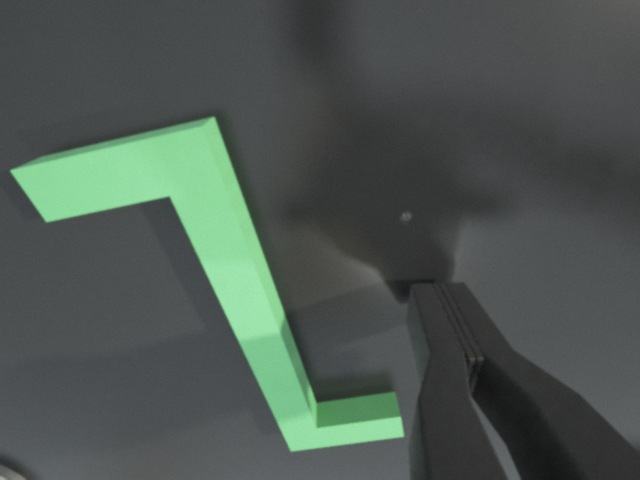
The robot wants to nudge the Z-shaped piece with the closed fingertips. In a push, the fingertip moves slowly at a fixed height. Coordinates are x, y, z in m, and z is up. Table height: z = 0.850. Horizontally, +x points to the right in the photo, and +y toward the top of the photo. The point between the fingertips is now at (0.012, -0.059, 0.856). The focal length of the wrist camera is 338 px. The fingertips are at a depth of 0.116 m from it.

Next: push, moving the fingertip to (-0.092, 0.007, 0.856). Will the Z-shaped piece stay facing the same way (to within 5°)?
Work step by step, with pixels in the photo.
The push goes from (434, 303) to (52, 100).
In the photo, it goes mostly left.
The center of mass is at (262, 327).
The push's line passes above the center of mass.
Pushing left, above the center of mass, turns it counterclockwise.
Answer: No

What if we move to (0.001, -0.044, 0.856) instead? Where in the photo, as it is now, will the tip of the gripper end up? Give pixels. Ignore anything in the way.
(409, 269)

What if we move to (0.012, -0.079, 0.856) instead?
(425, 344)
